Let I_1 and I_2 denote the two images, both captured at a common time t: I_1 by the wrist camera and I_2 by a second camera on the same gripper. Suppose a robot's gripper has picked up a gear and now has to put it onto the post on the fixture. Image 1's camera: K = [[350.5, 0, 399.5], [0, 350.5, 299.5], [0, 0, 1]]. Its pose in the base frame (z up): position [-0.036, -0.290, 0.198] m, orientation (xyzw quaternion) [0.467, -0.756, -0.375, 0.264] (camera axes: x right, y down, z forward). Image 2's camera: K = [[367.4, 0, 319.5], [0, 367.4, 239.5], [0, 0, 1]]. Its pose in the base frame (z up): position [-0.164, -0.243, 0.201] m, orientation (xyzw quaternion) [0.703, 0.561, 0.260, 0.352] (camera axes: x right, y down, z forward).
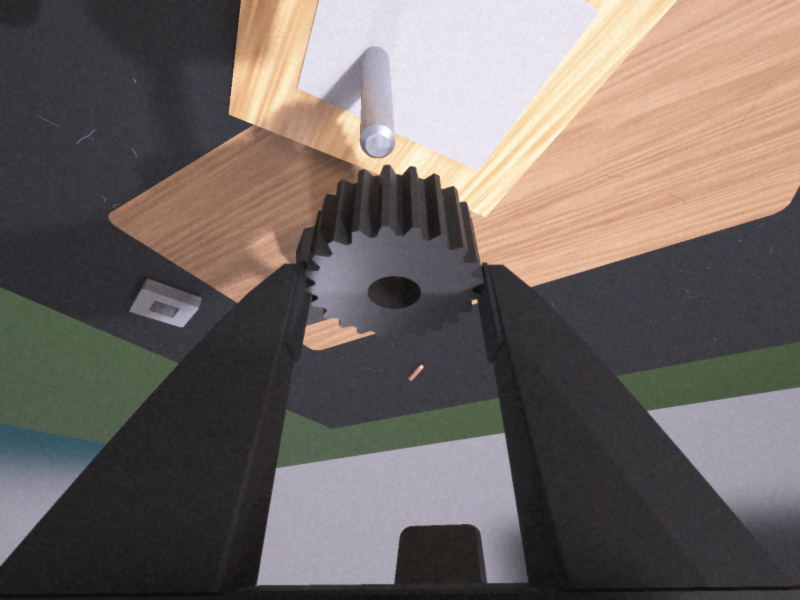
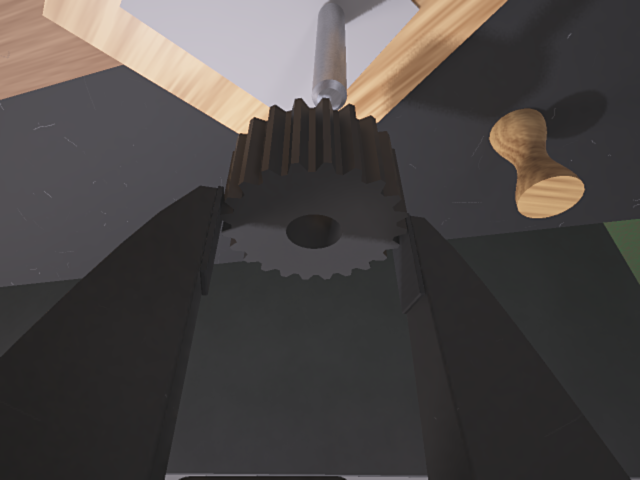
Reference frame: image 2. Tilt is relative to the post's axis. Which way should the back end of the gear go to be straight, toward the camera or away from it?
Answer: Toward the camera, by 2°.
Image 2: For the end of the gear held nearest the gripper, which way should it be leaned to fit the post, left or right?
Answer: left
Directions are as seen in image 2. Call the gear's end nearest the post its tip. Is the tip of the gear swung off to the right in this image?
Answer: No.
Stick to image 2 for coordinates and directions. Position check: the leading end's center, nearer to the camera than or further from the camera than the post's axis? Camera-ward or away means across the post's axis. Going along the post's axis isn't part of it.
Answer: Nearer
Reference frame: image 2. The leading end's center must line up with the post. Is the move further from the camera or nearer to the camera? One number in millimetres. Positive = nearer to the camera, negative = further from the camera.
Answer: -3.4
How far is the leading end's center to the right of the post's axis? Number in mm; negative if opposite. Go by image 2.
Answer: -3.7
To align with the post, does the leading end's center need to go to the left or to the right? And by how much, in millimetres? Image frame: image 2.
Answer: Right, 3.7 mm
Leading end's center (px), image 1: x=394, y=233
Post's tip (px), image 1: x=377, y=145
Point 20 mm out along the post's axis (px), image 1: x=378, y=181
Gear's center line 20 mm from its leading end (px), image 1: x=394, y=288
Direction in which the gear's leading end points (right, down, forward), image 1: [-0.01, -0.80, 0.60]
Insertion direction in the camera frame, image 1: [-0.05, -0.81, 0.58]
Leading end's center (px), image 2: x=314, y=170
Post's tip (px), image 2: x=329, y=99
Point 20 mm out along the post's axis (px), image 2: x=328, y=134
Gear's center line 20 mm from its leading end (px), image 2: x=314, y=227
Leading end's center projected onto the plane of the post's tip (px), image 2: x=319, y=90
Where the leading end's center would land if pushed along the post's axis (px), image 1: x=390, y=152
